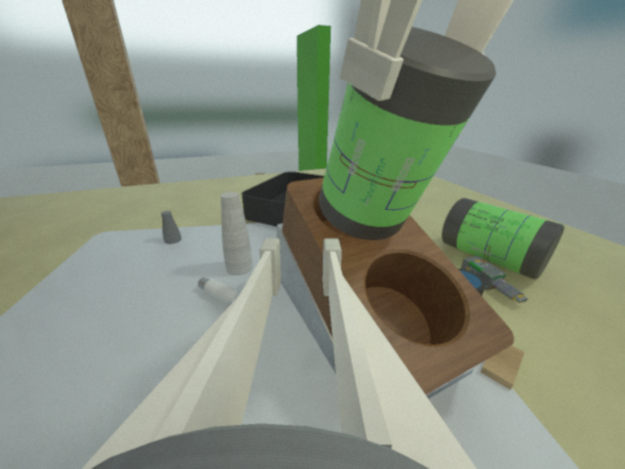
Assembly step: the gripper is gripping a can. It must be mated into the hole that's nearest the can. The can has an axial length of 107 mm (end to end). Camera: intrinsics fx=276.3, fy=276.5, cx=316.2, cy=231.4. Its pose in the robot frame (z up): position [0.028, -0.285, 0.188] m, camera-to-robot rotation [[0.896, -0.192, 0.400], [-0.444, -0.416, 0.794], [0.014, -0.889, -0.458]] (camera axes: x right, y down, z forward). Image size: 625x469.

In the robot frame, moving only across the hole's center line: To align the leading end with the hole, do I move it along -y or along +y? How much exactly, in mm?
+y, 12 mm

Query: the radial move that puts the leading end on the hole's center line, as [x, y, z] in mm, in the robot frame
[4.8, 12.0, 4.7]

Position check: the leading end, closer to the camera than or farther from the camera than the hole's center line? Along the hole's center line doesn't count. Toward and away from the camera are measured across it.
closer

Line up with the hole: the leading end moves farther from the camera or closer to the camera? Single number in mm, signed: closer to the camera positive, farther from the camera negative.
-13

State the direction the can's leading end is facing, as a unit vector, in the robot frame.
[0.02, 0.40, -0.91]

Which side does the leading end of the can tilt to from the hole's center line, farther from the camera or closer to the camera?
farther

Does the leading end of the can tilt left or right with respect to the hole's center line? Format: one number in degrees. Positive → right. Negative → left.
-1

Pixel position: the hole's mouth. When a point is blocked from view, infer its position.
[354, 206]

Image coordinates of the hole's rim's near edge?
[343, 233]

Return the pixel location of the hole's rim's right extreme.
[393, 221]

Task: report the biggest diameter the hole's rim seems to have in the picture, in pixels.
82 px

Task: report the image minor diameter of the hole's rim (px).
52 px

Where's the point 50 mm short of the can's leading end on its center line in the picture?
[385, 150]

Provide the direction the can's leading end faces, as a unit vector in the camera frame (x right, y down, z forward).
[-0.18, 0.64, 0.75]

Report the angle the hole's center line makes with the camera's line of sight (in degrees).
51 degrees

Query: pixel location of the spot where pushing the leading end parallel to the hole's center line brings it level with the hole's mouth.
[357, 218]
